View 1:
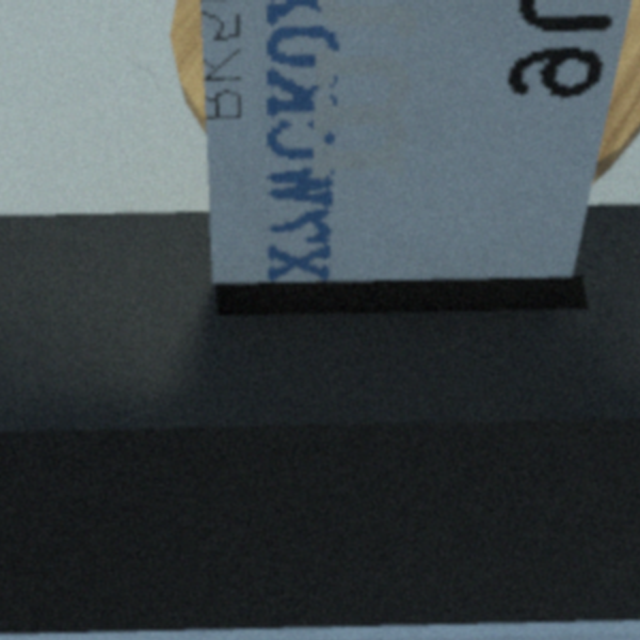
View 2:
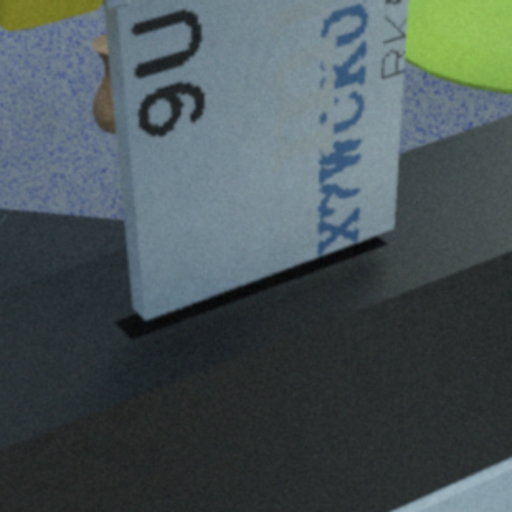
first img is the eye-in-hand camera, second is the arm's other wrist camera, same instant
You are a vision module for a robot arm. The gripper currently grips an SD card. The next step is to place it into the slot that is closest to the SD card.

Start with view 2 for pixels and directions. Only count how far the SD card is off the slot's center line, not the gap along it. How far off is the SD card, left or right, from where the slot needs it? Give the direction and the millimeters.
1.1 mm right
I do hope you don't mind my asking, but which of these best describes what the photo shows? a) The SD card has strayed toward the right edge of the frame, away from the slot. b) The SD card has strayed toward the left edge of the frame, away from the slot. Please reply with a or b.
a
